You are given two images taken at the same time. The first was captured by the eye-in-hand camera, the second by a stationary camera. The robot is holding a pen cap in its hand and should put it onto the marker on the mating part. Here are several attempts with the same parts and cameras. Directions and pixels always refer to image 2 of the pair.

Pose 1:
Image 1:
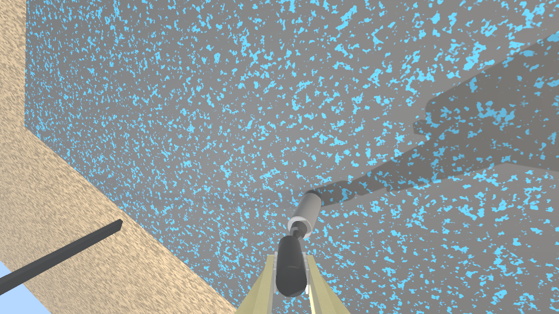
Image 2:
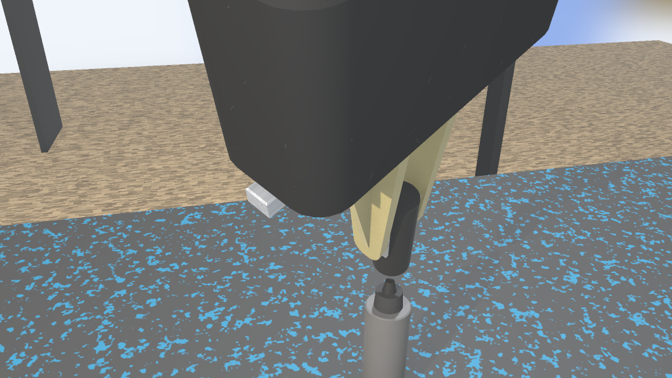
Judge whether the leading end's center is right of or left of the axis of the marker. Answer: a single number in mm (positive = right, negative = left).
-0.1
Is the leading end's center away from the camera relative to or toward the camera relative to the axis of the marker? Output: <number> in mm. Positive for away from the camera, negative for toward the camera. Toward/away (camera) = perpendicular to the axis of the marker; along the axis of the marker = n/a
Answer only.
2.0
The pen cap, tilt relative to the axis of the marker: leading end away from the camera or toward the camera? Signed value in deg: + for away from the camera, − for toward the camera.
23.8

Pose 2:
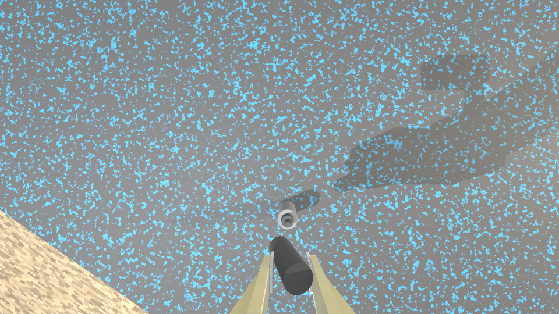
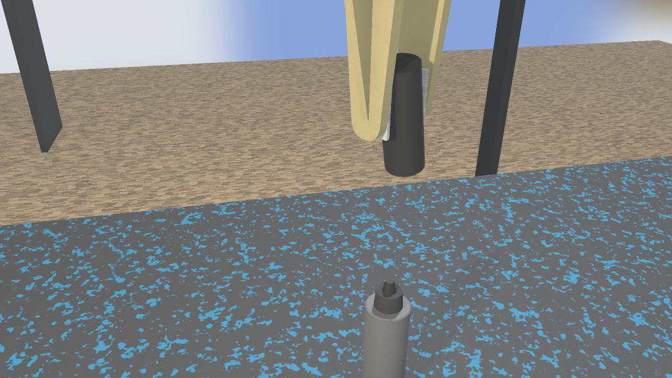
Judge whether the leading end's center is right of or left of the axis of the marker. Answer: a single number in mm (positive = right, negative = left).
2.6
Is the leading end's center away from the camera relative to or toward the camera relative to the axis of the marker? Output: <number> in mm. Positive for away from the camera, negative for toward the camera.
6.0
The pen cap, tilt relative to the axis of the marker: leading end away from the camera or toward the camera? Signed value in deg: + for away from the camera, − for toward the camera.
12.4

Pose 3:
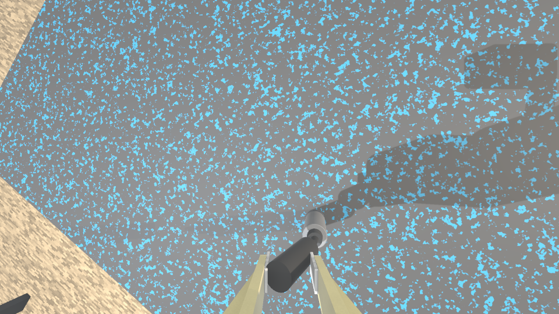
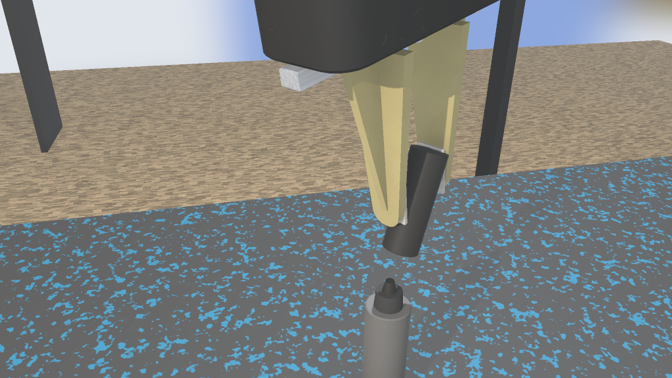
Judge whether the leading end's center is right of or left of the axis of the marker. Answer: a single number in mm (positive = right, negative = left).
3.3
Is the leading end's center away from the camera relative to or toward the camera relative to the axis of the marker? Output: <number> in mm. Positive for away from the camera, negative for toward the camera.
3.5
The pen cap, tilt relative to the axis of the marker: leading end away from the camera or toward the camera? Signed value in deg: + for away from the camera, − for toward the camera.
-14.7

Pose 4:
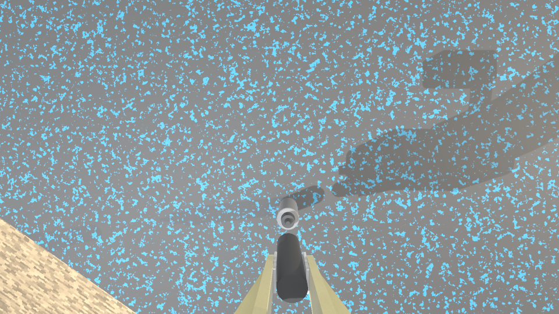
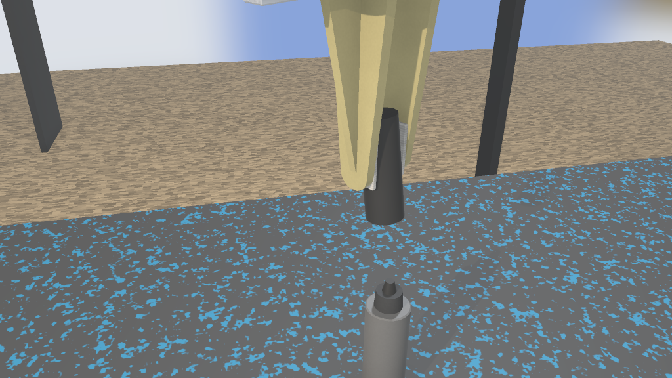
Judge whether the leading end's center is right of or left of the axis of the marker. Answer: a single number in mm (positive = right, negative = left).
-3.8
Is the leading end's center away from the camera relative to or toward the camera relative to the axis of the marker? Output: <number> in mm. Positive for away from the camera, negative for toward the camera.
2.5
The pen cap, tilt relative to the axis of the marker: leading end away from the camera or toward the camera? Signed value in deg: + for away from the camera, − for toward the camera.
-1.5

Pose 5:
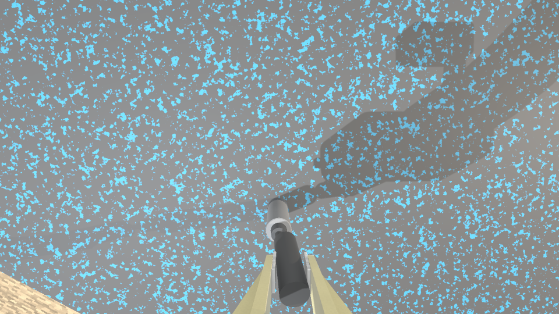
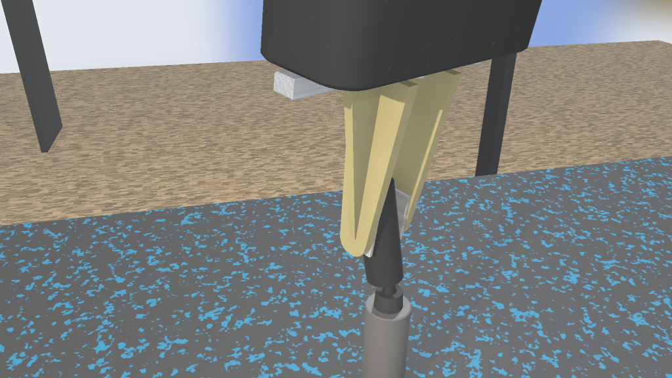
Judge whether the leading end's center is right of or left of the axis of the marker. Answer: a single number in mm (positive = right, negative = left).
-2.3
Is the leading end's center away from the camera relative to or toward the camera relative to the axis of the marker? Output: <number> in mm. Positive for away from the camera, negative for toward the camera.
-3.4
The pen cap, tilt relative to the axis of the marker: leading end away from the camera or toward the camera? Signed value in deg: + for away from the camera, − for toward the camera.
-1.9

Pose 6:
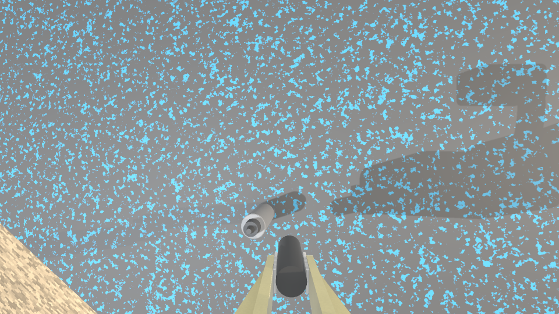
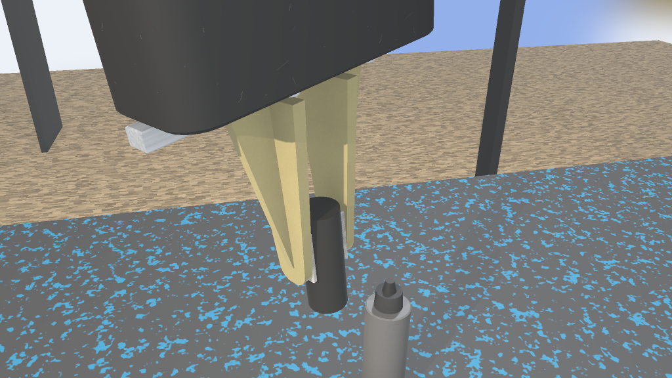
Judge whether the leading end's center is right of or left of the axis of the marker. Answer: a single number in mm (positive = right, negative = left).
-25.6
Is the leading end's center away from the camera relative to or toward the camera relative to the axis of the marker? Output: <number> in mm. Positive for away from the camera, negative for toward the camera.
-19.4
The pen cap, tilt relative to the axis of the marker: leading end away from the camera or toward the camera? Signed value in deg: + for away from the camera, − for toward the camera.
3.4
